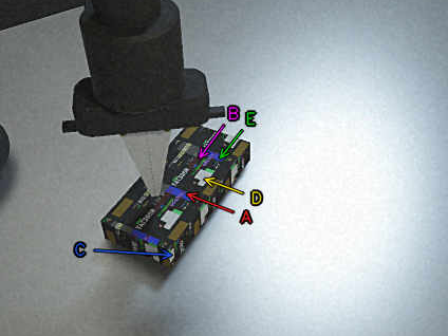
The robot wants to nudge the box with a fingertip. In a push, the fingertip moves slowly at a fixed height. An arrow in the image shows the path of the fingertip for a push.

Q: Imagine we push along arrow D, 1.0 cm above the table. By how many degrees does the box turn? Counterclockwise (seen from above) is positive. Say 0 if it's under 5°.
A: 18
